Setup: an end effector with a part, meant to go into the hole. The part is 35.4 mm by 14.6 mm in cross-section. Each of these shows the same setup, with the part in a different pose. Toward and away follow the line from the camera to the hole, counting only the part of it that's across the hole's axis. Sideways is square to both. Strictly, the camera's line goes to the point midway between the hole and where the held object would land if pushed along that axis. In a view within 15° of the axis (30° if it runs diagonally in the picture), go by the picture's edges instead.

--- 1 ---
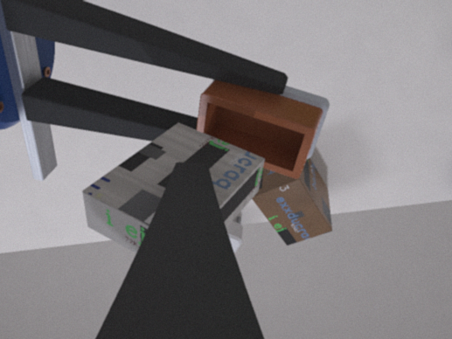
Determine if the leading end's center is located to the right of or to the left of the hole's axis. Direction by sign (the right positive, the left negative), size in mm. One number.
-6.3
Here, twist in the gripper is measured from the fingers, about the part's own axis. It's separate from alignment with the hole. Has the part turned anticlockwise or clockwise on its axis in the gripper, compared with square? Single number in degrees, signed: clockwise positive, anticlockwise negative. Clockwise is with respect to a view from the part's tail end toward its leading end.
-2
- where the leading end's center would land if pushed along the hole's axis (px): (232, 136)

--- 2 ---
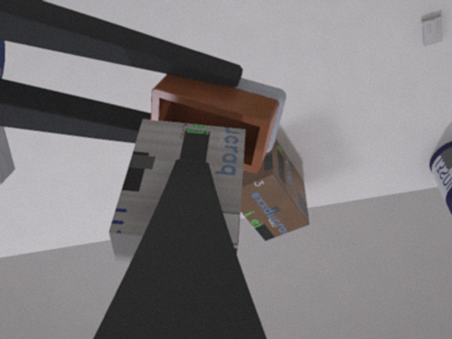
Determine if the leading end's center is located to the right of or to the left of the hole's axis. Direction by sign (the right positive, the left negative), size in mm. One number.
-2.3
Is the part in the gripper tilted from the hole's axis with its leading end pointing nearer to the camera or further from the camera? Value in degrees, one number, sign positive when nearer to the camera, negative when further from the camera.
2
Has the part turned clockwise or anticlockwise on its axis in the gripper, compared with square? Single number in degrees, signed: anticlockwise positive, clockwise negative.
4
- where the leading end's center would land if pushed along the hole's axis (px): (201, 129)

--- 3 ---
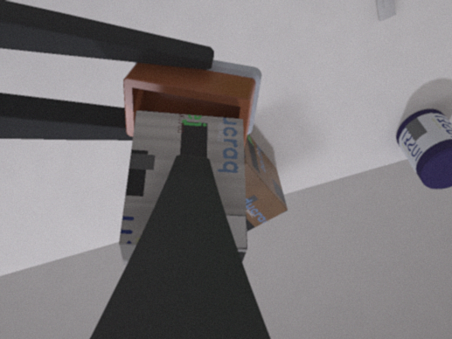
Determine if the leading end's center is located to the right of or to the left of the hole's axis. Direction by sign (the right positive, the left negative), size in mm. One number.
2.8
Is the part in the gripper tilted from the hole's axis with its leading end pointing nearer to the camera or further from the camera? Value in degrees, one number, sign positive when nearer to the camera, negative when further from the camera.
13
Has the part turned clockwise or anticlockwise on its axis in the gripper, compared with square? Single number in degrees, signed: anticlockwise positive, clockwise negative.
2
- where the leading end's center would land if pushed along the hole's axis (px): (193, 120)

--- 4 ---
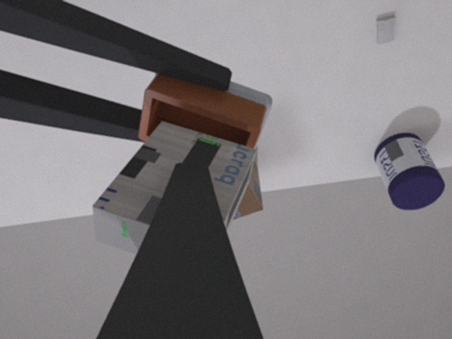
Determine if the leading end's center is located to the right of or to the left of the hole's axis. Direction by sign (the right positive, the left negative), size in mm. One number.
5.9
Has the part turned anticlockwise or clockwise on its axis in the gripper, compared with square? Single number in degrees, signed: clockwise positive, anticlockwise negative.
0
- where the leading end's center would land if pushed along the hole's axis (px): (212, 137)

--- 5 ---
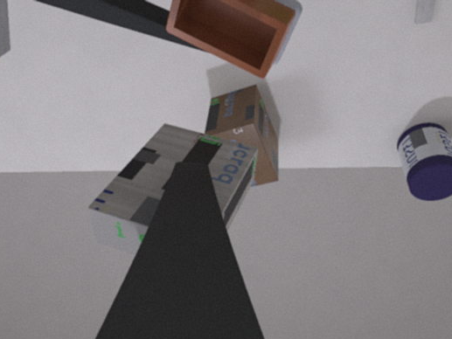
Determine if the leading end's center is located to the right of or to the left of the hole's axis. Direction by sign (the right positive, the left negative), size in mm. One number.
7.3
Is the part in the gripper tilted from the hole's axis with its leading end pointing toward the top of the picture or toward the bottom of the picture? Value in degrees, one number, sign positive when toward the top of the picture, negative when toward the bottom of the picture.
1
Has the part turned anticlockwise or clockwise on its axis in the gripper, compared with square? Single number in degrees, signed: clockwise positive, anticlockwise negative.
-5
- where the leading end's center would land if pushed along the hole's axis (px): (240, 103)

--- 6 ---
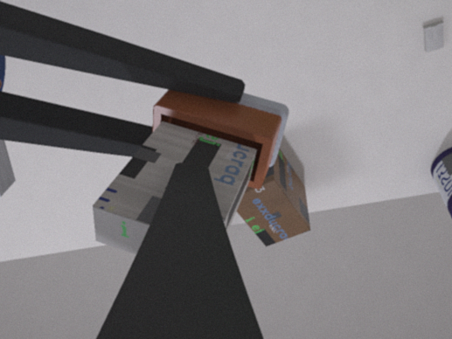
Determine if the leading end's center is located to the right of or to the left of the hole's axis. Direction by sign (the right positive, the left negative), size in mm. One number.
0.0
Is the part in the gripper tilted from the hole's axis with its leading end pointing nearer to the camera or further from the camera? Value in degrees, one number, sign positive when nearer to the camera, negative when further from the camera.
0
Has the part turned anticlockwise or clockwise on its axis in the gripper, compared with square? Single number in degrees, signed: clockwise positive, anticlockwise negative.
0
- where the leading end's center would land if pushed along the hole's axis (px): (208, 148)

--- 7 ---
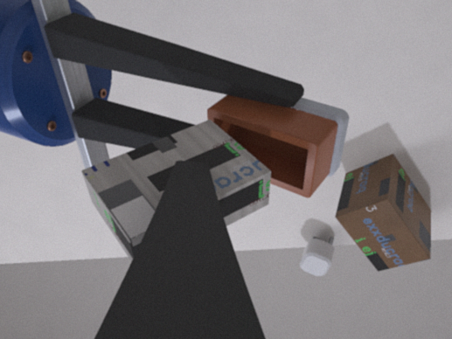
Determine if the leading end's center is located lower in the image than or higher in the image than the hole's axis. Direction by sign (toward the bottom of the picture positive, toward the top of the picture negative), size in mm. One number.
-2.8
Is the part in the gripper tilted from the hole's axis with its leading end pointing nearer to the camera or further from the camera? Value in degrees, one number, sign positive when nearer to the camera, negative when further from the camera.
15
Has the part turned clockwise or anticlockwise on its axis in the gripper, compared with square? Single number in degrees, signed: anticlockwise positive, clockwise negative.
4
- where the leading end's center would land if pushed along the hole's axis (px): (252, 147)

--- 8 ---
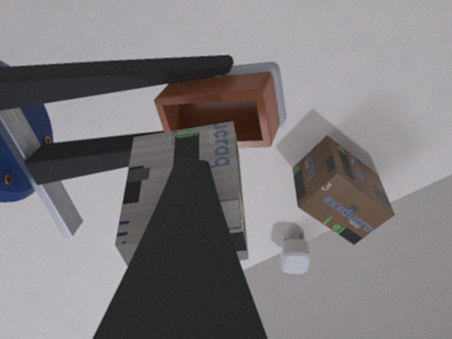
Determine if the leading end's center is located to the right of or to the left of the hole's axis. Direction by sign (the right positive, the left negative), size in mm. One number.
-2.9
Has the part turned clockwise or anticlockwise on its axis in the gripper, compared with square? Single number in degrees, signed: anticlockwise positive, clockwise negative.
18
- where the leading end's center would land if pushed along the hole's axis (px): (203, 121)
